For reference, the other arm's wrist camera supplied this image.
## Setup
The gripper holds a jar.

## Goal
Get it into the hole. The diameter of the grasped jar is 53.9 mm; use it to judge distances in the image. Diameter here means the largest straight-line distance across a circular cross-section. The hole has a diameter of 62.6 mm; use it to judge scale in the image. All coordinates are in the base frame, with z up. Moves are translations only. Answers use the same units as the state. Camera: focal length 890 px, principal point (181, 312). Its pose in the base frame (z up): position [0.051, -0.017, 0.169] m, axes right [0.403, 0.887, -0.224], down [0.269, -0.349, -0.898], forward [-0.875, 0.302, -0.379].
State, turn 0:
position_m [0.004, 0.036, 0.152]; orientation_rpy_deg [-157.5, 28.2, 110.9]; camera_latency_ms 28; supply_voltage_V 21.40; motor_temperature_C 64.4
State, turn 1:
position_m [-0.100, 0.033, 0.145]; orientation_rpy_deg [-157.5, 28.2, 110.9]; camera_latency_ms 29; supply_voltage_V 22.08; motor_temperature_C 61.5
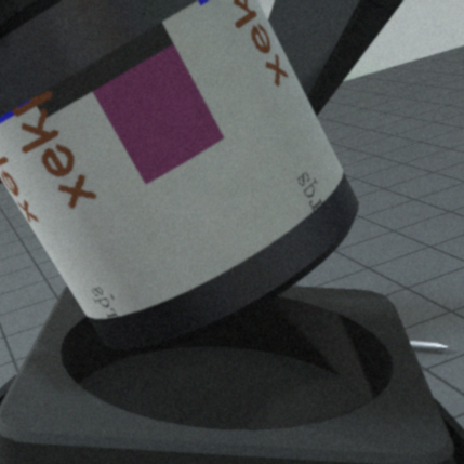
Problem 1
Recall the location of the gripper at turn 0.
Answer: [0.004, 0.036, 0.152]

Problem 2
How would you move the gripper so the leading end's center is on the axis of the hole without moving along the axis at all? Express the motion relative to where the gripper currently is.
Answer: [0.002, -0.002, 0.000]

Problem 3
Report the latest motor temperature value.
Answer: 61.5 C
